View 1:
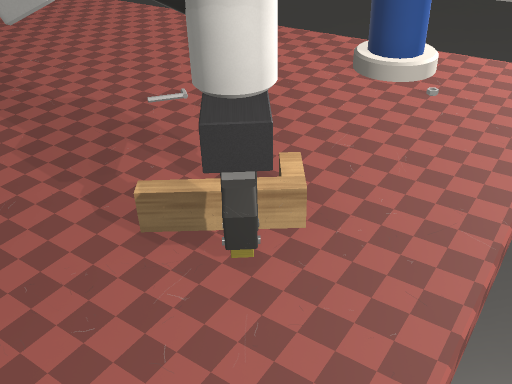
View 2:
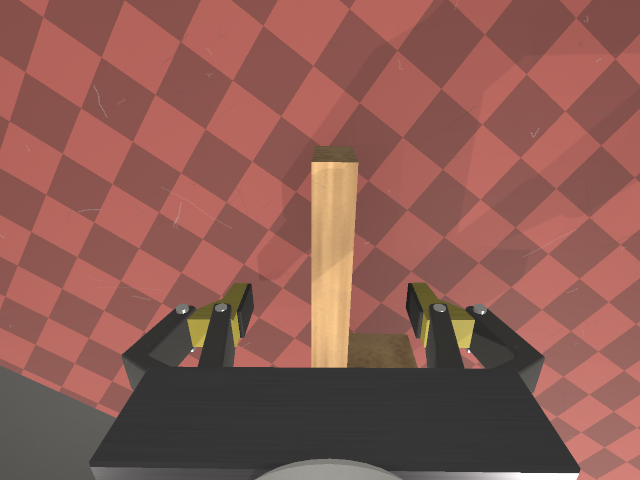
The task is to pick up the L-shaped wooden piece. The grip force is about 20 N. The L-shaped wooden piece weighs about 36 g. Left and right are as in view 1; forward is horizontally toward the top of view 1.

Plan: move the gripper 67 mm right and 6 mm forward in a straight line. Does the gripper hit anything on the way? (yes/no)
yes
